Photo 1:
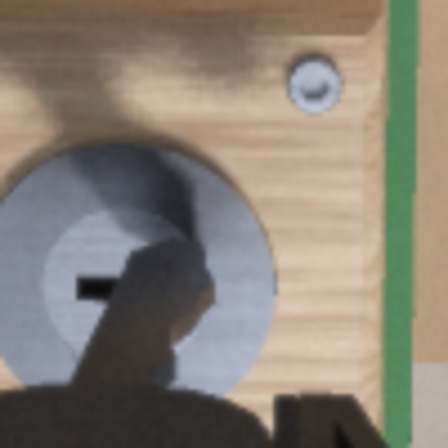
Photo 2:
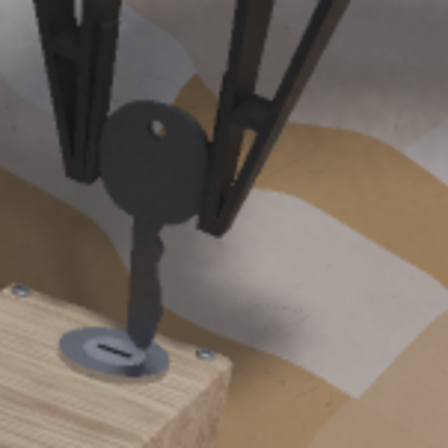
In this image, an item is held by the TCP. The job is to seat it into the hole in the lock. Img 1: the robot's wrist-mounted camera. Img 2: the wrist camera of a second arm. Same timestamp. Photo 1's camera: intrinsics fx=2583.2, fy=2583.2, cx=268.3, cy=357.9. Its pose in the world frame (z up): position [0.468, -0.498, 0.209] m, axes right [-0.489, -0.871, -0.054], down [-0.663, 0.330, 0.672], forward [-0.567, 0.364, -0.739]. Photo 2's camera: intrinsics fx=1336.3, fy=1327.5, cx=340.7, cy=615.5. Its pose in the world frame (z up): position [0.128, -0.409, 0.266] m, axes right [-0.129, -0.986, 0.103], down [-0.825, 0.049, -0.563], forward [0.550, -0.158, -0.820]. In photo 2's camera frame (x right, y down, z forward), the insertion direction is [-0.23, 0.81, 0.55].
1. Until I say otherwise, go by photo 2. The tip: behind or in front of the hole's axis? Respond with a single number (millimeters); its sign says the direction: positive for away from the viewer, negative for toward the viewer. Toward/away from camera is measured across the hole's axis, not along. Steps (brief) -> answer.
Photo 2: tip at x=143, y=347, hole at x=114, y=351
Photo 1: tip at x=186, y=249, hole at x=125, y=288
Let g be the gap along the axis, d the offset away from photo 2's camera, and s the offset to the right in photo 2
s ≈ 6.4 mm
In photo 2 it looks 1.9 mm out along the axis: 0.91 g + 0.41 d = 1.9
In photo 1 it looks -4.8 mm out along the axis: 0.33 g - 0.72 d - 0.61 s = -4.8
Solving: g = 1.3 mm, d = 1.8 mm
Final answer: 1.8
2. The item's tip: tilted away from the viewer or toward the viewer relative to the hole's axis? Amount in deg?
Away, 2°
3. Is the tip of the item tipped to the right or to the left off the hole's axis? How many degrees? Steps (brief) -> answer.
Tip at x=143, y=347
50 mm back along its center line: x=158, y=130
If it were straight, that would be at x=178, y=131
The difference has a component of 20.5 px to the left
At about 4.86 px/mm, that's 20.5 / 4.86 = 4.2 mm
Its back end leans asin(4.2 / 50) = 5° that way, so its tip points to the right
Final answer: Right, 5°
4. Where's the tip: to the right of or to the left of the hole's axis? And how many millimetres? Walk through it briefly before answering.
Tip at x=143, y=347, hole at x=114, y=351
Gap along the axis ≈ 1.3 mm
Pushed straight in, it lands at x=143, y=353
Its miss has a component of 28.2 px to the right
Scale that way ≈ 4.42 px/mm
Offset = 28.2 / 4.42 = 6.4 mm
Final answer: Right, 6.4 mm
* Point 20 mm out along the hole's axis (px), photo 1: x=97, y=369
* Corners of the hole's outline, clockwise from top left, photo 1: x=75, y=274, x=176, y=276, x=176, y=302, x=75, y=300
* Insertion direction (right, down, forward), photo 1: [0.06, -0.34, 0.94]
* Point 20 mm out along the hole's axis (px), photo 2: x=127, y=269
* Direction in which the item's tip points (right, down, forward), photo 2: [-0.15, 0.79, 0.59]
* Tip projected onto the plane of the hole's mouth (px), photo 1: x=187, y=244
